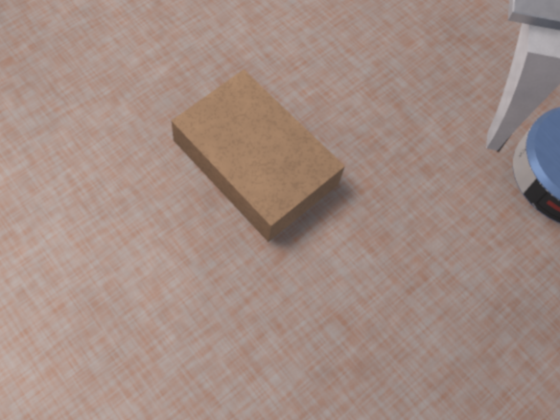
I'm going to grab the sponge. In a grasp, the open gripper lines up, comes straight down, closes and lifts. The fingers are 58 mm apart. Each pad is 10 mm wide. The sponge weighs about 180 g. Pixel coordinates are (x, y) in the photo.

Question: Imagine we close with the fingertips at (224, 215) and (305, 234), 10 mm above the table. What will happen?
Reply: It slips out as the fingers close.
